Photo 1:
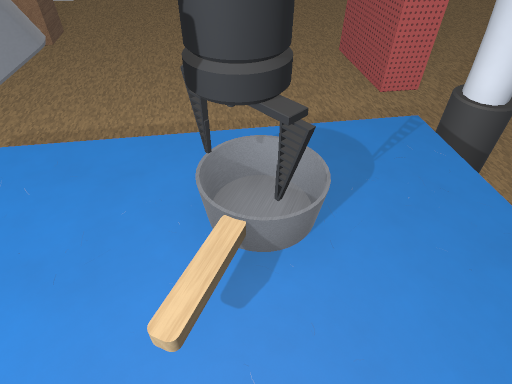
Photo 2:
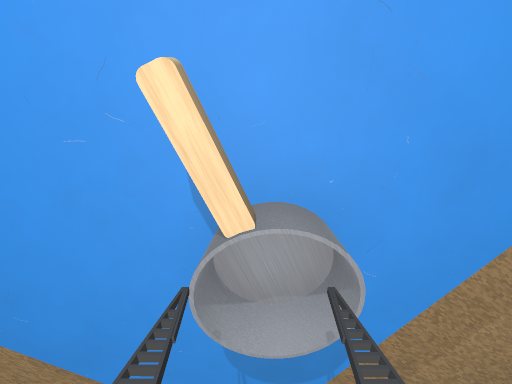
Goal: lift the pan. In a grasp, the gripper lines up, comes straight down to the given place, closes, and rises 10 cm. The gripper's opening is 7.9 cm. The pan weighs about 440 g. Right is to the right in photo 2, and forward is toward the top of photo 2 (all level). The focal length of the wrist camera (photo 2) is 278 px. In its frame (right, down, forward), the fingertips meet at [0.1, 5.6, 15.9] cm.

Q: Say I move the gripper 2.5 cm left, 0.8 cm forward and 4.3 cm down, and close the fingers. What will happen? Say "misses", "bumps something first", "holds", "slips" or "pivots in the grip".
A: pivots in the grip
